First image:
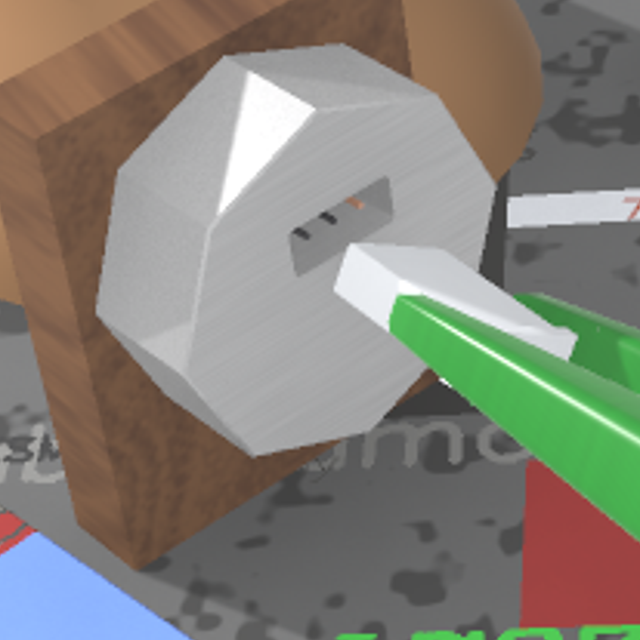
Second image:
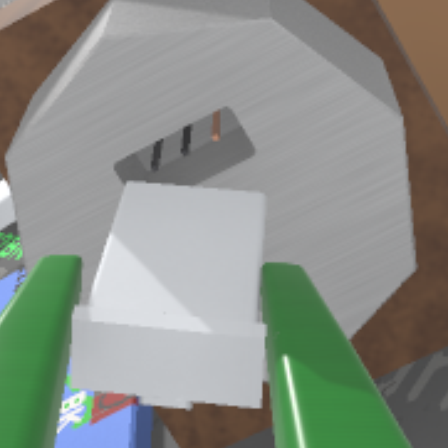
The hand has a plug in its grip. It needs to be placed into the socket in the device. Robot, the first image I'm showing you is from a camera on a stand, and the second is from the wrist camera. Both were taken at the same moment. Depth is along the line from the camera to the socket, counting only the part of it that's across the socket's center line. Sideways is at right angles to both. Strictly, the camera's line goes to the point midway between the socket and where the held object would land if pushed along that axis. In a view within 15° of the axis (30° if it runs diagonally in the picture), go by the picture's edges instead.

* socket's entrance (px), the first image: [342, 226]
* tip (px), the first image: [388, 269]
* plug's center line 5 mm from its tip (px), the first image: [412, 287]
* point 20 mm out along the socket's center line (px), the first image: [449, 292]
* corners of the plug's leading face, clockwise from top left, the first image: [348, 241], [444, 248], [426, 297], [330, 291]
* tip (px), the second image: [194, 212]
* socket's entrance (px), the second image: [184, 159]
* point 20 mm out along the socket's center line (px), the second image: [174, 252]
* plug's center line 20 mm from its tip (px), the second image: [172, 329]
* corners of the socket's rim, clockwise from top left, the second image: [110, 164], [228, 104], [258, 153], [141, 212]
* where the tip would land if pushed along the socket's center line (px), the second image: [197, 177]
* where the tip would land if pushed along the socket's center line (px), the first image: [346, 243]
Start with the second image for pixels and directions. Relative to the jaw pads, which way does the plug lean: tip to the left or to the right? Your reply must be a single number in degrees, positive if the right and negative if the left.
6
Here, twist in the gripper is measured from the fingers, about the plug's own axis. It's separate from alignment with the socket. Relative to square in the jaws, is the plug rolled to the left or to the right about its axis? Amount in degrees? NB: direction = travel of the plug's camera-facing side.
0°
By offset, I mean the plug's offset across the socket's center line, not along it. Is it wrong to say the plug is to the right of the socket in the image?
No
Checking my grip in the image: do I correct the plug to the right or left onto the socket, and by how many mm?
Left, 1.7 mm
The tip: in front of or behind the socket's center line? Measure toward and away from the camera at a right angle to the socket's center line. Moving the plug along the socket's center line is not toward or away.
behind
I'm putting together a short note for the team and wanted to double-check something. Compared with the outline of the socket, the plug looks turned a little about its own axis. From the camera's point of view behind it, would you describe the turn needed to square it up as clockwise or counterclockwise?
Counterclockwise
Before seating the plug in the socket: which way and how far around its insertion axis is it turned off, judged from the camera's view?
clockwise 32°
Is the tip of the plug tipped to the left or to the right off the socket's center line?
right
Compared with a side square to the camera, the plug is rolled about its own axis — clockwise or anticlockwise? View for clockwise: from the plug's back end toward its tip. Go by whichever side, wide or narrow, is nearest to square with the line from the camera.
anticlockwise
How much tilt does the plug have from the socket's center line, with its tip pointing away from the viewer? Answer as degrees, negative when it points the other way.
-2
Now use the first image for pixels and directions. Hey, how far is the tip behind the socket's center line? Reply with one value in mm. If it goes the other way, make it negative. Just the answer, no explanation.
2.3
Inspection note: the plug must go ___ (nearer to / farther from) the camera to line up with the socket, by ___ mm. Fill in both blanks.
Nearer to, 2.3 mm
